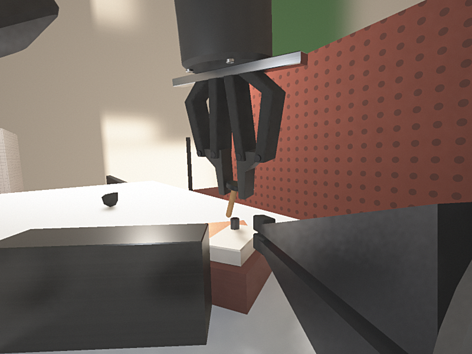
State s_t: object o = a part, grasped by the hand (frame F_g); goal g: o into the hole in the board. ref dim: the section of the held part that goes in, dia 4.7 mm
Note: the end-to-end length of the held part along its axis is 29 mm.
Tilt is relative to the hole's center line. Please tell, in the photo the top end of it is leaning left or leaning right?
right
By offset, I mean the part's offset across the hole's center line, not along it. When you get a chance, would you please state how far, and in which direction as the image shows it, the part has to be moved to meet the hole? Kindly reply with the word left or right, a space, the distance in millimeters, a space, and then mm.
right 5.4 mm
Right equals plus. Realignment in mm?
5.4 mm
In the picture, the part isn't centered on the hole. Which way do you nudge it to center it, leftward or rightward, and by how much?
Rightward, 5.4 mm
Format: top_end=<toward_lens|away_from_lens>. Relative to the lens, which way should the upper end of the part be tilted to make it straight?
top_end=away_from_lens
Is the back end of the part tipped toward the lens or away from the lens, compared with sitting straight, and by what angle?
Toward the lens, 12°
